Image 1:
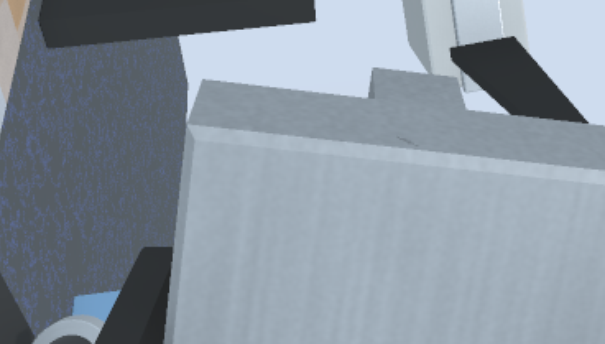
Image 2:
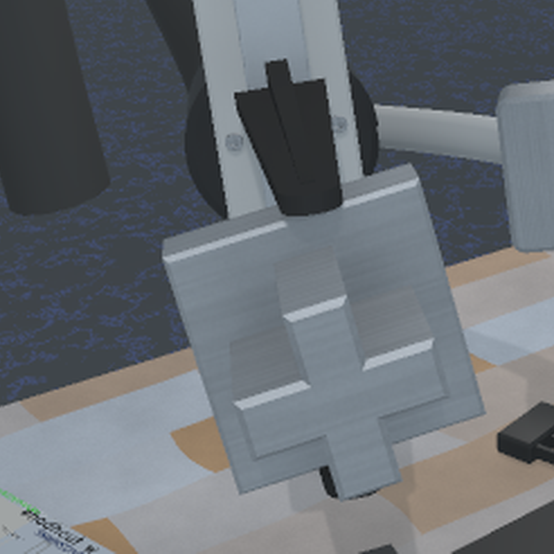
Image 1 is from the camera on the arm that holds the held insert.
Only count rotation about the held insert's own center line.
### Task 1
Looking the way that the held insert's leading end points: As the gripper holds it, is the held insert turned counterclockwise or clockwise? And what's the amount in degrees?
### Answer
8° clockwise

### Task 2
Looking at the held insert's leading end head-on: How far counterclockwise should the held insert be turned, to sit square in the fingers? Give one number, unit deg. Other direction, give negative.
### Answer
-8
